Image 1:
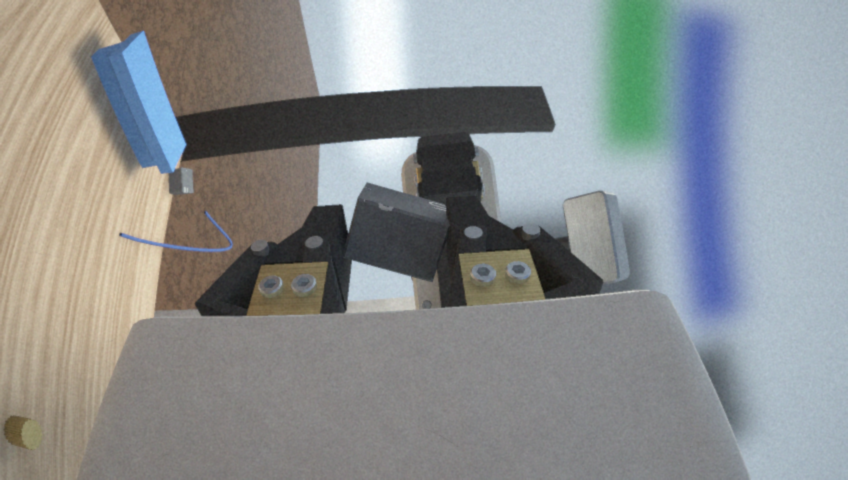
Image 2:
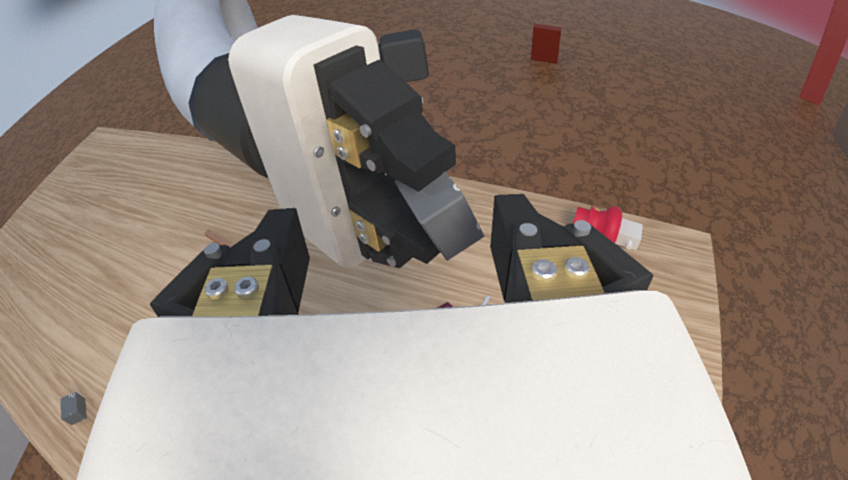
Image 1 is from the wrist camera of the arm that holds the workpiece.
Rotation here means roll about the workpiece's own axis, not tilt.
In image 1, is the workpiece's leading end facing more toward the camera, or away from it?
away
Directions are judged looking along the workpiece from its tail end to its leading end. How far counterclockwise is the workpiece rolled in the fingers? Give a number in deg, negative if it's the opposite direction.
-20
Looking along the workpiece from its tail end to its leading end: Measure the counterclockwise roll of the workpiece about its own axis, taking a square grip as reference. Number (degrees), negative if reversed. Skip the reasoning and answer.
-20
